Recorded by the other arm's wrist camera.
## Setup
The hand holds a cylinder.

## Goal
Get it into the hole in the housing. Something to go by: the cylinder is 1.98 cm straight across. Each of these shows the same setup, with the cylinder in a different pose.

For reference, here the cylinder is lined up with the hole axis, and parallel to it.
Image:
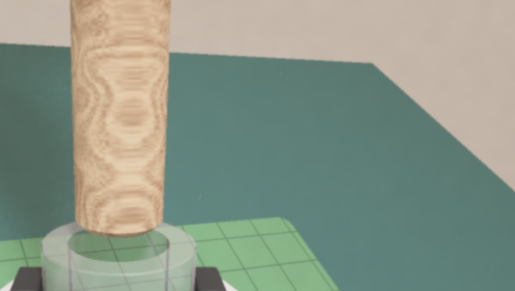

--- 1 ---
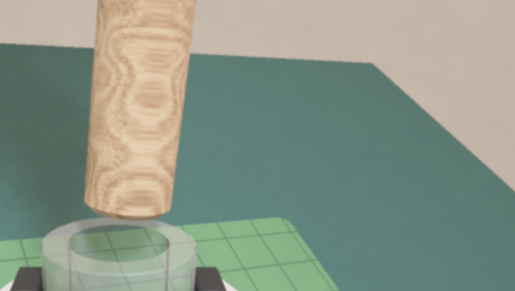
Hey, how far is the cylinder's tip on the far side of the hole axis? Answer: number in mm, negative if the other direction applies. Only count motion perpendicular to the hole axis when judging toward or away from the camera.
2

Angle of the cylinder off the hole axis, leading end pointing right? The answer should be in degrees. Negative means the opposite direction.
-5

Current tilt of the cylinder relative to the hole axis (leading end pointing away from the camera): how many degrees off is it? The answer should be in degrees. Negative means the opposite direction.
-2

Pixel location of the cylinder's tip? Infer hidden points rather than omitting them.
(126, 209)

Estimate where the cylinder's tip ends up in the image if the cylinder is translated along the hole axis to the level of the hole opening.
(126, 238)
